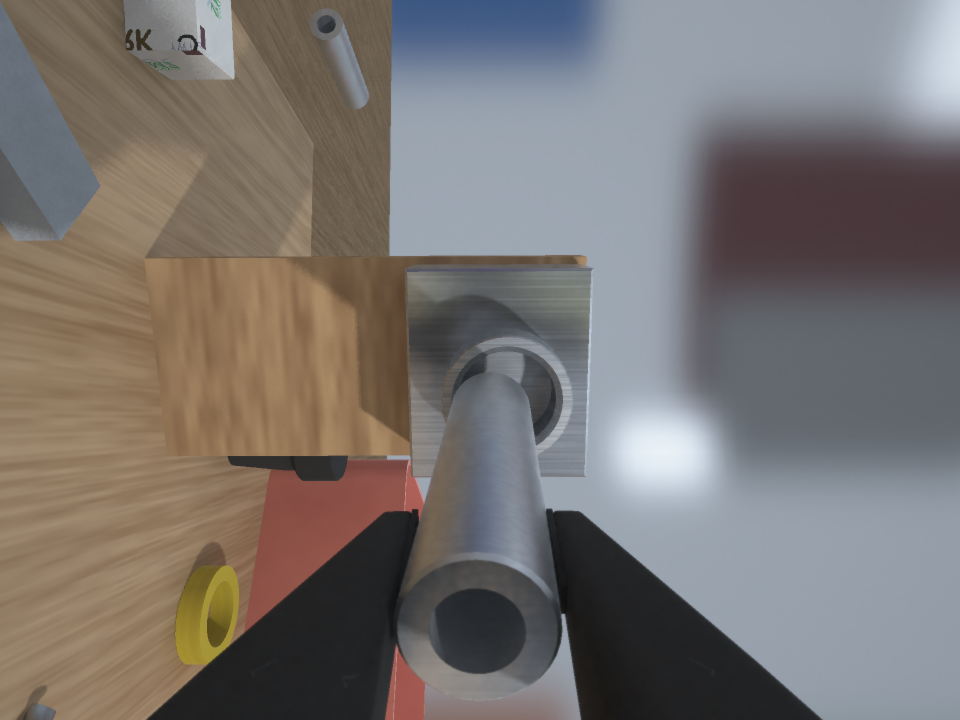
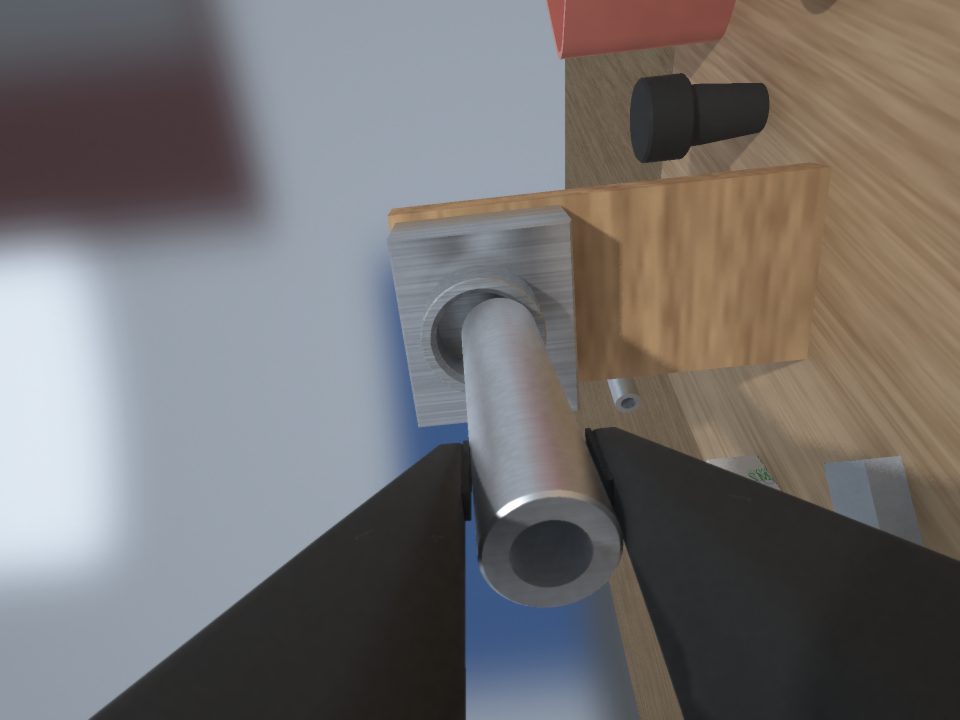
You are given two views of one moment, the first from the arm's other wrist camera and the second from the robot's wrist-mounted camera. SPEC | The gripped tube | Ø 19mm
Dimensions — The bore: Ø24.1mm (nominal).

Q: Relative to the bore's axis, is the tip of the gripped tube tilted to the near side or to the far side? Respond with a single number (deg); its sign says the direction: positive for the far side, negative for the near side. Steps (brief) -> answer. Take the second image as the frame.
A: Tip at x=499, y=334
50 mm back along its center line: x=522, y=434
If it were straight, that would be at x=513, y=440
The difference has a component of 4.7 px to the near side
At about 4.9 px/mm, that's 4.7 / 4.9 = 1.0 mm
Its rear end leans asin(1.0 / 50) = 1° that way, so its tip points to the far side
Answer: 1

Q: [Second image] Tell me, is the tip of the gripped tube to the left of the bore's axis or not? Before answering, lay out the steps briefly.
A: Tip at x=499, y=334, bore at x=483, y=339
Gap along the axis ≈ 1.9 mm
Pushed straight in, it lands at x=498, y=331
Its miss has a component of 16.0 px right
Scale that way ≈ 3.94 px/mm
Offset = 16.0 / 3.94 = 4.1 mm
Answer: No

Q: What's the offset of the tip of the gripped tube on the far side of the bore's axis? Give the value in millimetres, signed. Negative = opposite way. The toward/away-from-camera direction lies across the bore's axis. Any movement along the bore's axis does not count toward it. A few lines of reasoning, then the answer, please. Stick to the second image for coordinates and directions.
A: The second image: tip at x=499, y=334, bore at x=483, y=339
The first image: tip at x=490, y=410, bore at x=507, y=401
Let g be the gap along the axis, d the offset away from the second image's camera, and s the offset to the right in the second image
s ≈ 4.1 mm
In the second image it looks -1.0 mm out along the axis: 0.38 g + 0.92 d - 0.03 s = -1.0
In the first image it looks 1.6 mm out along the axis: 0.27 g - 0.95 d - 0.15 s = 1.6
Solving: g = 2.0 mm, d = -1.8 mm
Answer: -1.8

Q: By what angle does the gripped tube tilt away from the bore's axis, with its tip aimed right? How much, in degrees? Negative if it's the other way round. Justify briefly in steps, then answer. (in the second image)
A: Tip at x=499, y=334
50 mm back along its center line: x=522, y=434
If it were straight, that would be at x=513, y=440
The difference has a component of 9.7 px right
At about 5.73 px/mm, that's 9.7 / 5.73 = 1.7 mm
Its rear end leans asin(1.7 / 50) = 2° that way, so its tip points left
Answer: -2
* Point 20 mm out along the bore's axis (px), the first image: x=511, y=426
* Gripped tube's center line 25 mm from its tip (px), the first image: x=488, y=448
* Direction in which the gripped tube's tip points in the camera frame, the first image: [0.04, -0.22, 0.97]
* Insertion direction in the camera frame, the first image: [0.00, -0.20, 0.98]
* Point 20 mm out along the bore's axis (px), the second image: x=486, y=373
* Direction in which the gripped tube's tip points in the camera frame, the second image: [-0.05, -0.39, 0.92]
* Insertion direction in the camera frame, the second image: [-0.02, -0.41, 0.91]
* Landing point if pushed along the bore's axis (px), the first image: x=490, y=408

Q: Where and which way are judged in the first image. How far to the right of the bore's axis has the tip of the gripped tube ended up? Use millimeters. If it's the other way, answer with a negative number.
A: -4.2

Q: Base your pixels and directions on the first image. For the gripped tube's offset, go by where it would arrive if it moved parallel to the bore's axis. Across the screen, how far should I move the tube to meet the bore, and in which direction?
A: 4.2 mm to the right
